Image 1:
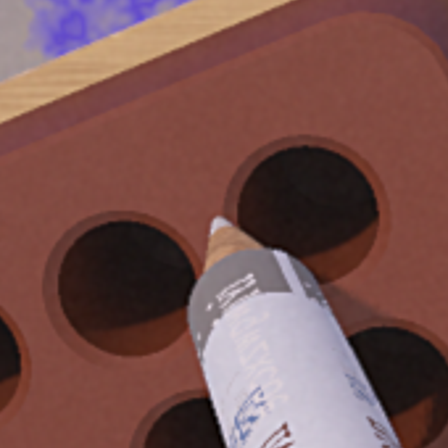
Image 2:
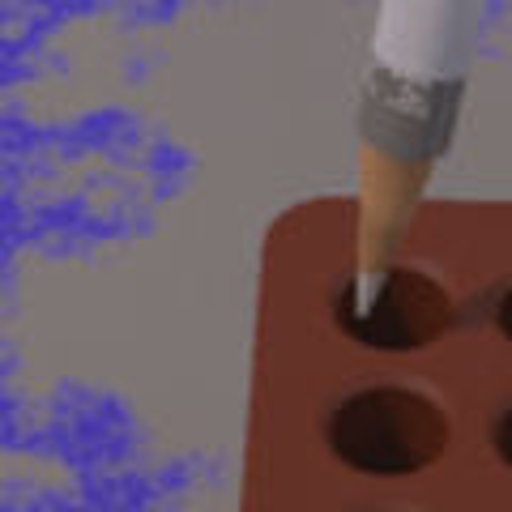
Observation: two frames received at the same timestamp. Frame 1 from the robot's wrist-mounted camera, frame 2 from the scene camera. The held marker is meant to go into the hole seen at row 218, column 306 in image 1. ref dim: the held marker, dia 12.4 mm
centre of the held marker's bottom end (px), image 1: [218, 222]
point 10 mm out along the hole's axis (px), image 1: [298, 238]
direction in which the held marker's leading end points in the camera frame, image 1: [-0.25, -0.40, 0.88]
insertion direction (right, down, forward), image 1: [0.00, -0.31, 0.95]
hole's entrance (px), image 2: [394, 301]
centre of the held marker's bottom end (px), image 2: [362, 312]
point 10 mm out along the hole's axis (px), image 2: [394, 247]
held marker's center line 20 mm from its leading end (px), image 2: [391, 185]
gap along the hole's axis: 5.6 mm
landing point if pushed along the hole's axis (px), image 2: [362, 343]
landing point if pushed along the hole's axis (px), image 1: [225, 211]
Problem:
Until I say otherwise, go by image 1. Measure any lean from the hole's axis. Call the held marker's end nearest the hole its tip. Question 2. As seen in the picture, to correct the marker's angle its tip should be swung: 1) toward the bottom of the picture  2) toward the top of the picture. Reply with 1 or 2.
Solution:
1
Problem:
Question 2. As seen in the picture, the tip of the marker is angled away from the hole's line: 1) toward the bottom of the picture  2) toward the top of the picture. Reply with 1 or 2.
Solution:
2
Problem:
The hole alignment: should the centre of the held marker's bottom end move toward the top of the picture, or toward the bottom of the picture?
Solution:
down
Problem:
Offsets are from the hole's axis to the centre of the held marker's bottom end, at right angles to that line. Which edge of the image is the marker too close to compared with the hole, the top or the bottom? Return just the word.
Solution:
top
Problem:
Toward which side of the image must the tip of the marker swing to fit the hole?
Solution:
Right
